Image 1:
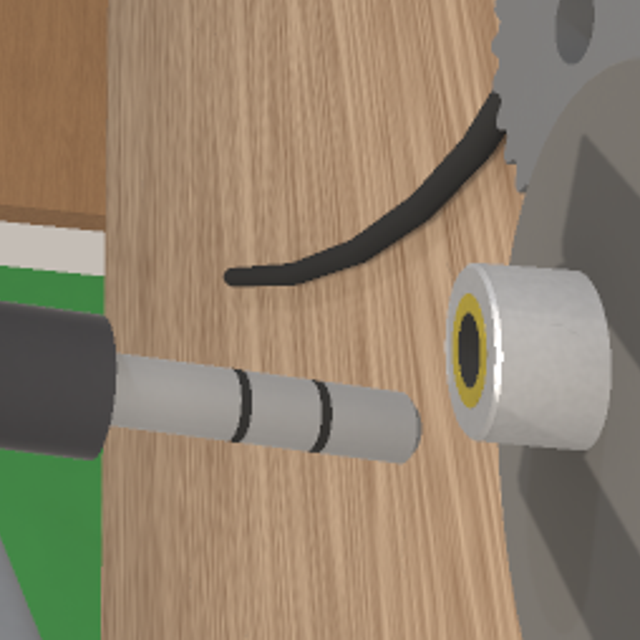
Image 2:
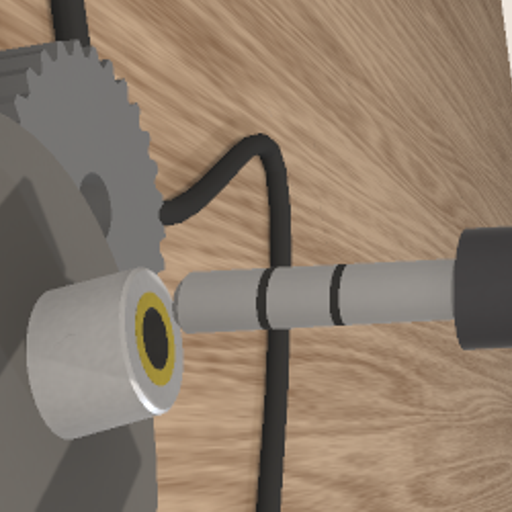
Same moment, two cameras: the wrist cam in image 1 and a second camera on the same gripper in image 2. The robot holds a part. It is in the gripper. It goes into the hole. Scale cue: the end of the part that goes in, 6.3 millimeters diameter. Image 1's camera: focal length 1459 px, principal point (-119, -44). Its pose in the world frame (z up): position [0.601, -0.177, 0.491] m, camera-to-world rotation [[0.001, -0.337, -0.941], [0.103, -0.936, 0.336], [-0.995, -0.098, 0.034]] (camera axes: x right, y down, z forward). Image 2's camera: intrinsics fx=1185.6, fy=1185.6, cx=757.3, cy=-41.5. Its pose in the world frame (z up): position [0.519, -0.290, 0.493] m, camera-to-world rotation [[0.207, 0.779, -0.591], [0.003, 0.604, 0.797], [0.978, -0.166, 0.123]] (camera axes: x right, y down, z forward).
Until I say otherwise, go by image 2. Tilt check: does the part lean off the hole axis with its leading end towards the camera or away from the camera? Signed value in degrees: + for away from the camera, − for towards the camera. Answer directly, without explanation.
4.4

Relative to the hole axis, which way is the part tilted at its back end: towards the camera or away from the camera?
Towards

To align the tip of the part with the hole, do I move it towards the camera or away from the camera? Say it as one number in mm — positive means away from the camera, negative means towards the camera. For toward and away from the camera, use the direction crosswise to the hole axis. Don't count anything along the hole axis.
7.0

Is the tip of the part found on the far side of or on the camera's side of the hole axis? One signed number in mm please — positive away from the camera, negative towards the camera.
-7.0

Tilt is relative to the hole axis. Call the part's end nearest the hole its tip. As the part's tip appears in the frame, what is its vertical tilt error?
Tip tilted up

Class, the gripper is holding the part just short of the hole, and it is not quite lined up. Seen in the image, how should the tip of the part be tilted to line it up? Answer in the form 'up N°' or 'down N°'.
down 12.1°

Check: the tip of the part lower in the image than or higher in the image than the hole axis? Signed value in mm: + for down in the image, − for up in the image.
-3.0

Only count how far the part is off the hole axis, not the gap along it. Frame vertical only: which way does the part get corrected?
Toward the bottom
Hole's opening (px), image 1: (469, 350)
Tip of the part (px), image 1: (409, 428)
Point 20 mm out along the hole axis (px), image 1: (252, 332)
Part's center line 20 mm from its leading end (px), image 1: (201, 400)
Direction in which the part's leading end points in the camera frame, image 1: [0.98, 0.16, 0.10]
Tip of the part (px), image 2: (181, 302)
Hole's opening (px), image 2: (155, 338)
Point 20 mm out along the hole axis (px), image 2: (338, 289)
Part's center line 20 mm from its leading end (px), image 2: (371, 293)
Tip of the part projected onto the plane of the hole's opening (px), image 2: (125, 317)
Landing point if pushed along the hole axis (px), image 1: (474, 434)

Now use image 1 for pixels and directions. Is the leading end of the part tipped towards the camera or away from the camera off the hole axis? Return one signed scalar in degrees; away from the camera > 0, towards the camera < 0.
12.6

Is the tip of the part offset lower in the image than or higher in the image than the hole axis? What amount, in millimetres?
7.5 mm lower

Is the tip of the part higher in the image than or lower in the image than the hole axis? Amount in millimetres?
7.5 mm lower
